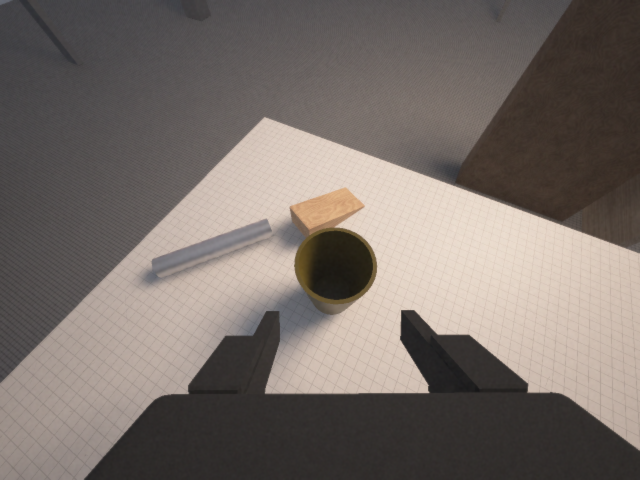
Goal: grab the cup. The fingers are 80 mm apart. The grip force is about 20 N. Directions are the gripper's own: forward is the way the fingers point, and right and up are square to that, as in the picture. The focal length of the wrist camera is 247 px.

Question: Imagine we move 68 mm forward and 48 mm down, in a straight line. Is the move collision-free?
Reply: Yes.

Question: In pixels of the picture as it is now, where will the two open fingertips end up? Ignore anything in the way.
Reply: (292, 339) and (375, 339)

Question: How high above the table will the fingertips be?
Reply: 28 mm
